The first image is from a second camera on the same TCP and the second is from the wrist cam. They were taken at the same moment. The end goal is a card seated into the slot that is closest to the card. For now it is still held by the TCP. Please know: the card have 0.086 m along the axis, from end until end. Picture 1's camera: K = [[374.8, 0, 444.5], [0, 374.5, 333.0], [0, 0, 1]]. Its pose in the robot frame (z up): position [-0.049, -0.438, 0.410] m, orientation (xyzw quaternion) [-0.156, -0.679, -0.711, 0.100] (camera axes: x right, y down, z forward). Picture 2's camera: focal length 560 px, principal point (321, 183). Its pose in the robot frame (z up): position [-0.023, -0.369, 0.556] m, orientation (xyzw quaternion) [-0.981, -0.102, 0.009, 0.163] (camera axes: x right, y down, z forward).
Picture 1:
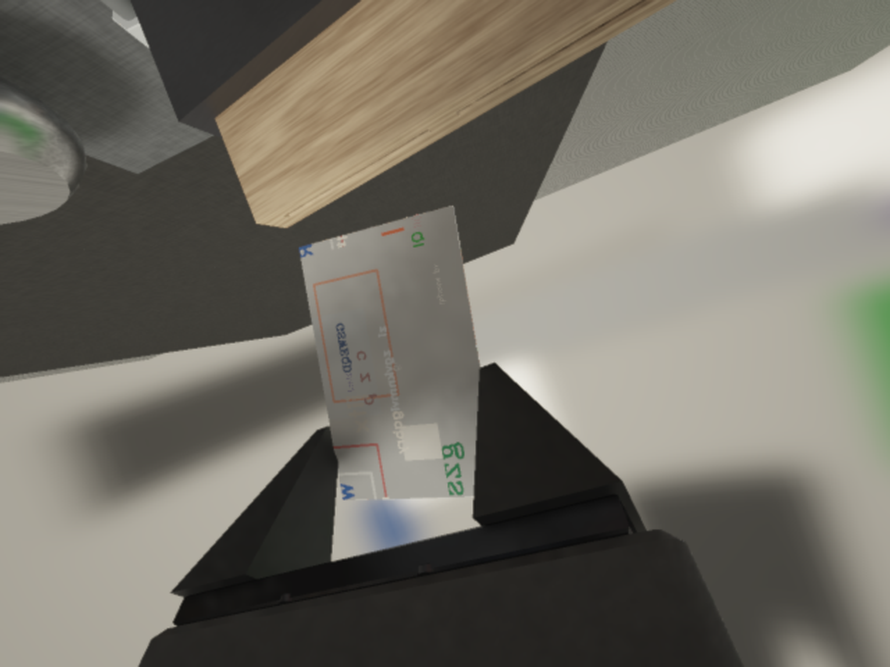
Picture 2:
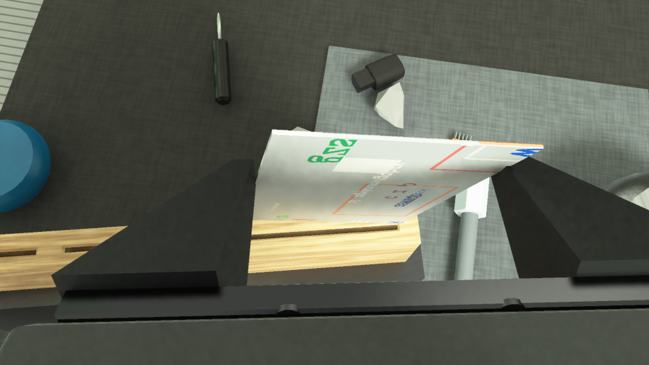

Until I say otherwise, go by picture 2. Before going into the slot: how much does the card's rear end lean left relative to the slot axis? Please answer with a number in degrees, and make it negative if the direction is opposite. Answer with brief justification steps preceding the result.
Tip at (323, 220)
50 mm back along its center line: (363, 184)
If it were straight, that would be at (327, 168)
The difference has a component of 36.2 px right
At about 3.99 px/mm, that's 36.2 / 3.99 = 9.1 mm
Its rear end leans asin(9.1 / 50) = 10° that way, so its tip points left
Answer: -10
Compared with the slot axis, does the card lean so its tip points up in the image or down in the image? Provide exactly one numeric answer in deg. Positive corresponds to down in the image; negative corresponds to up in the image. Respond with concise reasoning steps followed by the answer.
Tip at (323, 220)
50 mm back along its center line: (363, 184)
If it were straight, that would be at (327, 168)
The difference has a component of 14.4 px down in the image
At about 3.77 px/mm, that's 14.4 / 3.77 = 3.8 mm
Its rear end leans asin(3.8 / 50) = 4° that way, so its tip points up in the image
Answer: -4
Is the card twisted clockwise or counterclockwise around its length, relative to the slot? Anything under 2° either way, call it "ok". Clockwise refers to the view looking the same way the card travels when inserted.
clockwise
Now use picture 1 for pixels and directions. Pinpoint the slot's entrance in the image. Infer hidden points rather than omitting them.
(352, 177)
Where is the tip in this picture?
(371, 227)
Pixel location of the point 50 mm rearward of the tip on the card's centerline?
(398, 385)
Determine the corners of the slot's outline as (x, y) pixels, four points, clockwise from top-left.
(287, 214), (425, 131), (428, 134), (291, 215)
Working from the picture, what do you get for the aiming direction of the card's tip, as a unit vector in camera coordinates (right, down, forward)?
[-0.17, -0.99, -0.01]
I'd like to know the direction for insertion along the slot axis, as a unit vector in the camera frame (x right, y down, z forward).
[-0.36, -0.93, -0.03]
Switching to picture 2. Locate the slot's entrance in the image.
(322, 231)
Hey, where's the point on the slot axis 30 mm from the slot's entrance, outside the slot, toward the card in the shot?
(324, 208)
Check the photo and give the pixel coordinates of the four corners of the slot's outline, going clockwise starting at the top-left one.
(248, 234), (396, 224), (396, 229), (248, 239)
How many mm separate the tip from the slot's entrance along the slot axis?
16.5 mm
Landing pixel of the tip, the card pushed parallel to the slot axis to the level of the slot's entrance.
(322, 232)
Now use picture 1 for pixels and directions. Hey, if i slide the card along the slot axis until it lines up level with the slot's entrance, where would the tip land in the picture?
(351, 177)
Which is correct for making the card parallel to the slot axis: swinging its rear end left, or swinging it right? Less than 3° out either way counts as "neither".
right
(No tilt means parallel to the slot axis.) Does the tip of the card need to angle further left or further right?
Further left
